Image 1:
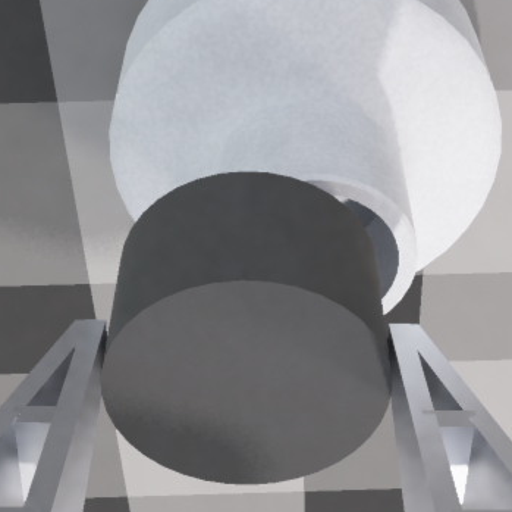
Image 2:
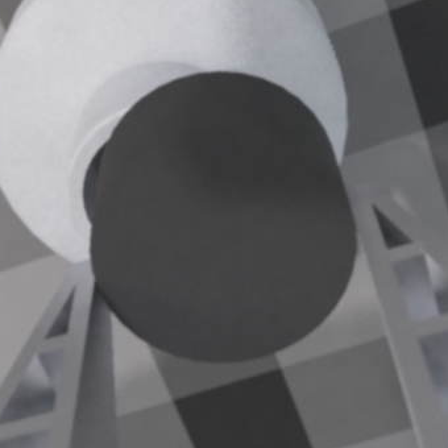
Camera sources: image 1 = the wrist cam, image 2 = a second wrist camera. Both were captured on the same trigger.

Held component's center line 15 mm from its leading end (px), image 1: [247, 361]
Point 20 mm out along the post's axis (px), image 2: [160, 264]
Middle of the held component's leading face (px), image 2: [217, 183]
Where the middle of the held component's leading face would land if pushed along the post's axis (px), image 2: [216, 177]
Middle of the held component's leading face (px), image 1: [249, 275]
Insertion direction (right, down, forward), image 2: [0.06, -0.47, 0.88]
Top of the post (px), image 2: [162, 195]
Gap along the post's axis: 2.0 mm
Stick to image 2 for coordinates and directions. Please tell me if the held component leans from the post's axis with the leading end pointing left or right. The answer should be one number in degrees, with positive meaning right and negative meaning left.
0
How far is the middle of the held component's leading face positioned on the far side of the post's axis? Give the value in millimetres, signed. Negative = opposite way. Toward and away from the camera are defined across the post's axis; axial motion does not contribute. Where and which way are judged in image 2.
-2.5
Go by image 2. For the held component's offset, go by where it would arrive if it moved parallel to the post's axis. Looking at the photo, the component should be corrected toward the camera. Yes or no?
No
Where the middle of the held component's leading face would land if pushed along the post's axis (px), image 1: [249, 265]
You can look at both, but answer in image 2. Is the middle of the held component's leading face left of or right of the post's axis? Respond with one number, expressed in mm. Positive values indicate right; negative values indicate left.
7.5
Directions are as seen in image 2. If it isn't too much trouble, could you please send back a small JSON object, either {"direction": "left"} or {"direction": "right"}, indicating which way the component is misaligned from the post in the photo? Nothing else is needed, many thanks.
{"direction": "right"}
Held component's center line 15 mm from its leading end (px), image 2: [220, 234]
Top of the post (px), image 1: [312, 263]
